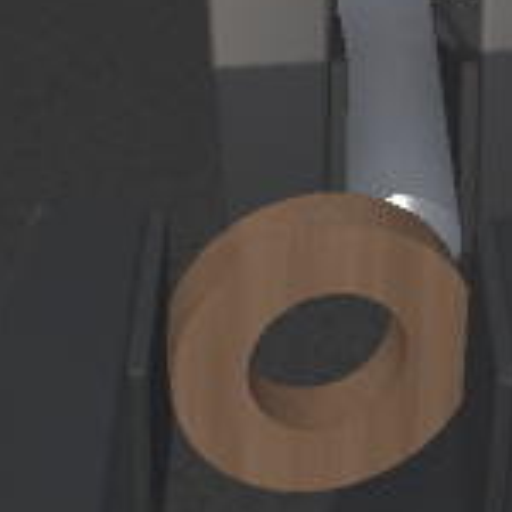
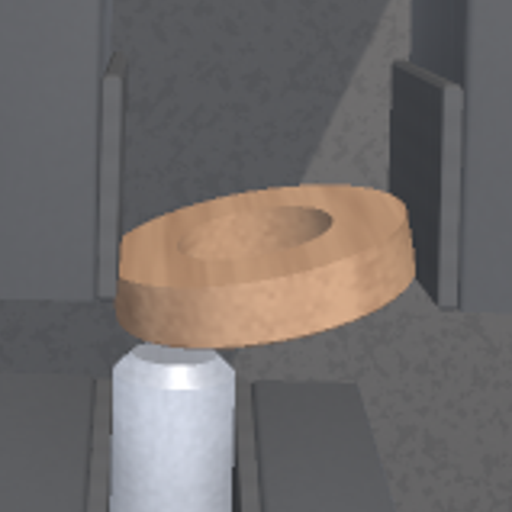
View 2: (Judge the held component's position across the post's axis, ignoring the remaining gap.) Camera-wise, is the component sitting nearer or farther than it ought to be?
farther

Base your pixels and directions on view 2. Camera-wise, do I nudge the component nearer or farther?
nearer

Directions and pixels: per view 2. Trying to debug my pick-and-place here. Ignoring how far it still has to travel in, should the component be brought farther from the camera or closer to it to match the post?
Closer

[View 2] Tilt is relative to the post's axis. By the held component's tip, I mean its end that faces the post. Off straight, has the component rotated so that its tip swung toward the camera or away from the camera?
Away from the camera

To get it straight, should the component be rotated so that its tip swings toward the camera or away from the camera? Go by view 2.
Toward the camera

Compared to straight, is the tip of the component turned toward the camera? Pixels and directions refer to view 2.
No

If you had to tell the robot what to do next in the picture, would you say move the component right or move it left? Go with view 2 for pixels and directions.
I'd say move it left.

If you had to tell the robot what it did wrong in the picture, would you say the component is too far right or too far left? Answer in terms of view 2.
I'd say it's too far right.

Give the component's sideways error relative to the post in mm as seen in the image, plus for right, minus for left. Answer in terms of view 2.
+7 mm

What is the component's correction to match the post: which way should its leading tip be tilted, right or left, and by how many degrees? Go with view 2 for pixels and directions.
Left, 12 degrees

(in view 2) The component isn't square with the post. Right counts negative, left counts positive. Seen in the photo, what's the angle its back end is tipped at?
12°

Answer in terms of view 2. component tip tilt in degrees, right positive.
12
